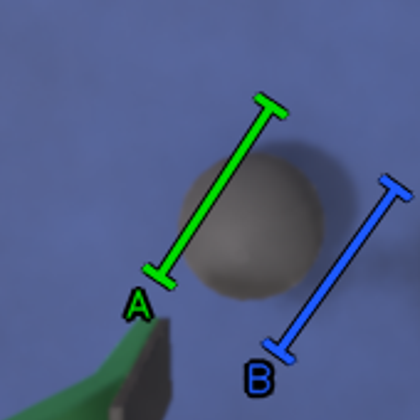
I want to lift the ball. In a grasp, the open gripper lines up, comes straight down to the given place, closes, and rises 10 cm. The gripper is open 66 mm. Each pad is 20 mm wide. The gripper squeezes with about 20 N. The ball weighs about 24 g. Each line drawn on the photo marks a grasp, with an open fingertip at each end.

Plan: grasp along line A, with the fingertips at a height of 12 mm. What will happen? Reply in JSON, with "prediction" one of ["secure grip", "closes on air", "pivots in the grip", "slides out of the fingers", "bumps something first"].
{"prediction": "secure grip"}
